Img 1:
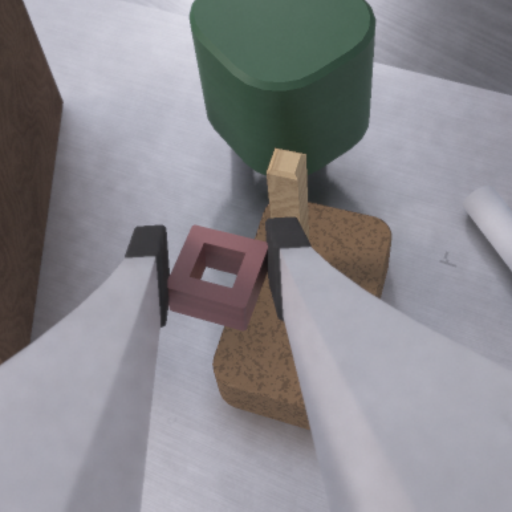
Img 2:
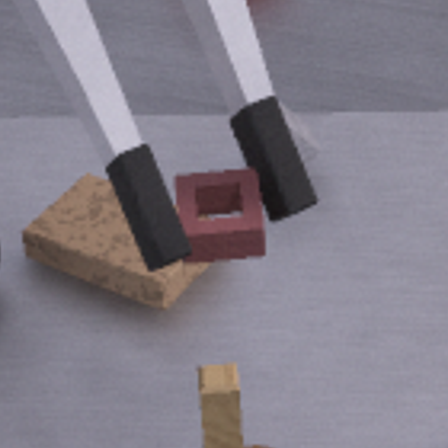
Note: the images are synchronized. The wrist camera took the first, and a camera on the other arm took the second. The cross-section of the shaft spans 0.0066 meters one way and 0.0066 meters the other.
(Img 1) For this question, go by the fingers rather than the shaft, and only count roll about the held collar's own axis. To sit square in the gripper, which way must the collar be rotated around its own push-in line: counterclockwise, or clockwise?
It must be rotated counterclockwise, by 22 degrees.
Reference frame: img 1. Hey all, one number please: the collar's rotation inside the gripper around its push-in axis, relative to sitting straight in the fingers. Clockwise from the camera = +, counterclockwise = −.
22°
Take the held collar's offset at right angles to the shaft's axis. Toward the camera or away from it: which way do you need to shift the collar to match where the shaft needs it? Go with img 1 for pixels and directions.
Away
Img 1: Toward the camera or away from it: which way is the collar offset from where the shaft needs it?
Toward
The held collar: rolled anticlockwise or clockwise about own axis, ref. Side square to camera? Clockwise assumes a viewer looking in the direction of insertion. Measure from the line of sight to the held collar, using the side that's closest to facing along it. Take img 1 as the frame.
clockwise
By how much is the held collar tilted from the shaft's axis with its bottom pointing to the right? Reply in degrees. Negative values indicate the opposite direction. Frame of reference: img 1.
-4
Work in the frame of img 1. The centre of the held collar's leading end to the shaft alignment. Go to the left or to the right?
right
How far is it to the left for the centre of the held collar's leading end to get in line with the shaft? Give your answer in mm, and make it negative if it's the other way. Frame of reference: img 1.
-16
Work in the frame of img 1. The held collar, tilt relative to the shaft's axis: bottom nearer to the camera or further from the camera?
nearer
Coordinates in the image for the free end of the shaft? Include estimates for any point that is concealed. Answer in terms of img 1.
(286, 161)
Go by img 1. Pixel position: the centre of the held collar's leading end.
(219, 289)
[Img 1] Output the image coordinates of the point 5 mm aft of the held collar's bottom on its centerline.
(218, 273)
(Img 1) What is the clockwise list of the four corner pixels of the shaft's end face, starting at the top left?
(277, 149), (301, 154), (294, 173), (271, 168)
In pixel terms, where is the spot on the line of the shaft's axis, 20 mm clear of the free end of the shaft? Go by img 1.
(282, 100)
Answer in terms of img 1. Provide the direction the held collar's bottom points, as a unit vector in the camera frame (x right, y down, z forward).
[0.08, 0.67, 0.74]
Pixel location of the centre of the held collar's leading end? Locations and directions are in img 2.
(221, 231)
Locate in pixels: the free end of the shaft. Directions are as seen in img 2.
(217, 374)
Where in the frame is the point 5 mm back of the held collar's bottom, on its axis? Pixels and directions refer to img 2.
(219, 211)
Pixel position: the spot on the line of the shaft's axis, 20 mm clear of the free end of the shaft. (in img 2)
(211, 283)
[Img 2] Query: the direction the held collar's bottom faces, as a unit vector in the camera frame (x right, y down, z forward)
[0.01, 0.59, 0.80]
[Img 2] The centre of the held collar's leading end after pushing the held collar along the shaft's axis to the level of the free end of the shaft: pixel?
(222, 247)
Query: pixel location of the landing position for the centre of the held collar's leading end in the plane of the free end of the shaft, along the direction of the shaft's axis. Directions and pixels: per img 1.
(221, 298)
